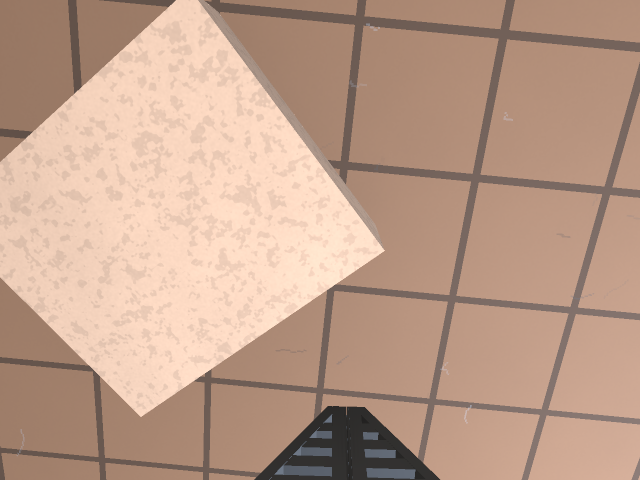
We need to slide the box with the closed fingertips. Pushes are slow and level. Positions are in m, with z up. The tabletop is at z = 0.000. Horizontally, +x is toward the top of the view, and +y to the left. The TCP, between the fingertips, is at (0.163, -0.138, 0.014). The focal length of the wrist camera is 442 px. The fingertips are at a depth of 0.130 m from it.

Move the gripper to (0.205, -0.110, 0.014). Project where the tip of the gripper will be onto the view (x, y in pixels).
(242, 284)

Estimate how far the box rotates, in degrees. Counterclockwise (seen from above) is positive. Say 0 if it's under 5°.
0

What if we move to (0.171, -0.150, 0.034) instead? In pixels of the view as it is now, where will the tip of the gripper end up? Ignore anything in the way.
(396, 443)
